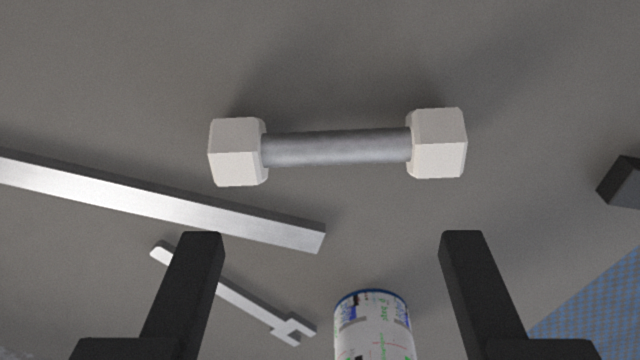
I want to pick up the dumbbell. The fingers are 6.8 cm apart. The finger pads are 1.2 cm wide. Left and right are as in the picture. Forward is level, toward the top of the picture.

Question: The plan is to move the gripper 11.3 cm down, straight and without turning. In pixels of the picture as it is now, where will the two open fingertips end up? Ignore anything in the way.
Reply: [266, 97] and [393, 95]

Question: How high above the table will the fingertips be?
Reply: 6.1 cm

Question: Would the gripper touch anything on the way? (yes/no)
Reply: no
